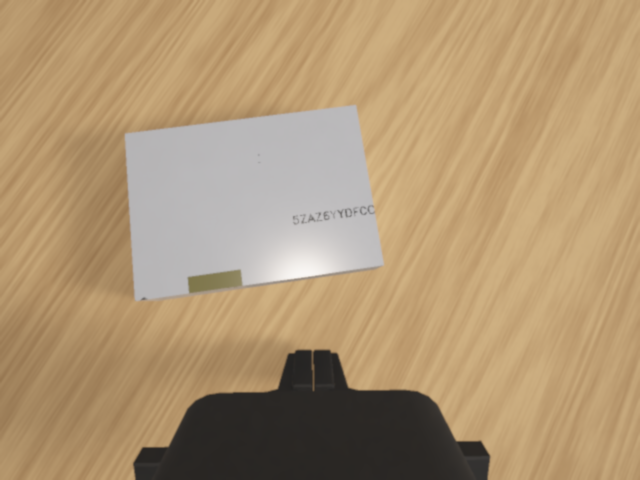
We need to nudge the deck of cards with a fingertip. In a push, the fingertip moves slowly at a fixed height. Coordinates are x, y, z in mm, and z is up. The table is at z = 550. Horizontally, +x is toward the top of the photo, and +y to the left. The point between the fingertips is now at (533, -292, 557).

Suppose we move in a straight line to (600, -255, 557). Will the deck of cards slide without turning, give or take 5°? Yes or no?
No
